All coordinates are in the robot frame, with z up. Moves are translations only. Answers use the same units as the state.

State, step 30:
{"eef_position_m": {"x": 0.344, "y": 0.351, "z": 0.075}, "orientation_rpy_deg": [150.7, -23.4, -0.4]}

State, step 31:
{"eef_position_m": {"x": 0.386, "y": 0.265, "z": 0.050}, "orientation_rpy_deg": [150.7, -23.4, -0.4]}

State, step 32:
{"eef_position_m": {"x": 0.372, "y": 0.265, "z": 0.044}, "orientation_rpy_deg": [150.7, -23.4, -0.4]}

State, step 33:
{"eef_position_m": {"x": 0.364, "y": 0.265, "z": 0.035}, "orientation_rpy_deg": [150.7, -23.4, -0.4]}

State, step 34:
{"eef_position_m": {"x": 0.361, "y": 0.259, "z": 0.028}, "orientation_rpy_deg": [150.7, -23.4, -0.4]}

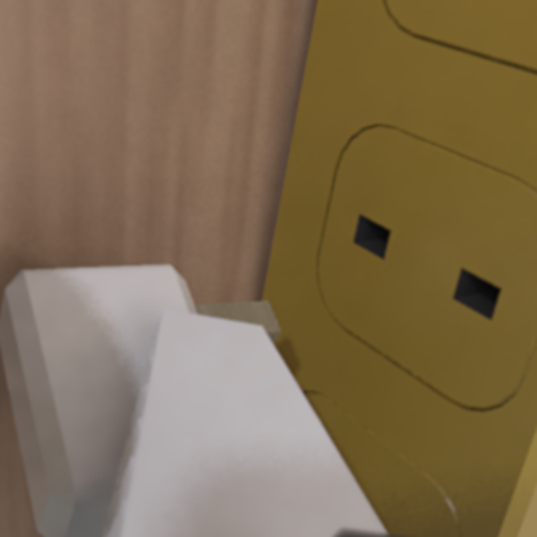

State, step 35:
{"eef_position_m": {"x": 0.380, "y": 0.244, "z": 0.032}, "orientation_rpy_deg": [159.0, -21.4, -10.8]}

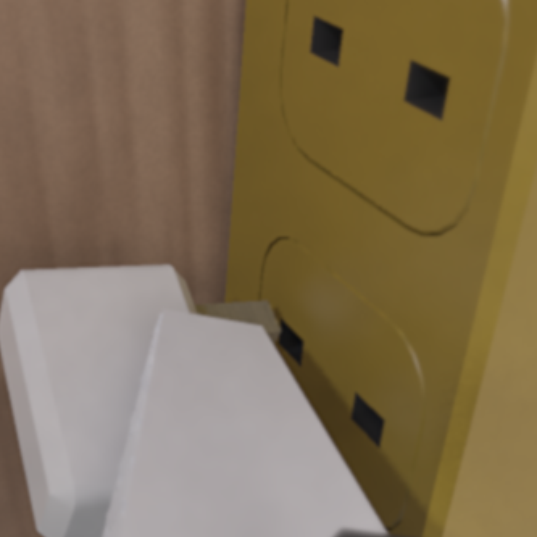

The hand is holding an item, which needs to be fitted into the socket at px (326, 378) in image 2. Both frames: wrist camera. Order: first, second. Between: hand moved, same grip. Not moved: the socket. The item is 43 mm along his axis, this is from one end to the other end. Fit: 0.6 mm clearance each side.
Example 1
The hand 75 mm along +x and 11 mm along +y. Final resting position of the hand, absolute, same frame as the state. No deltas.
{"x": 0.455, "y": 0.255, "z": 0.032}
